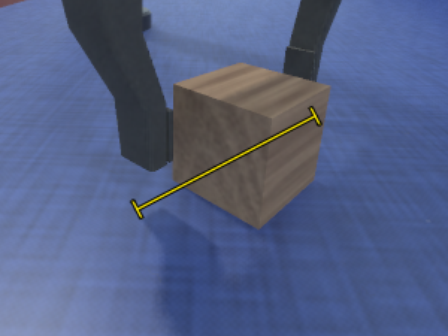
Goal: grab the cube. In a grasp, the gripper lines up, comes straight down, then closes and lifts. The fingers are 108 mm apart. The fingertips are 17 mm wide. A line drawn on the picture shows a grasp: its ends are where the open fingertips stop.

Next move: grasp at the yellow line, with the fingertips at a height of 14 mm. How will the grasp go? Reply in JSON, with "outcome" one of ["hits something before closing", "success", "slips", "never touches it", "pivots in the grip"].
{"outcome": "success"}
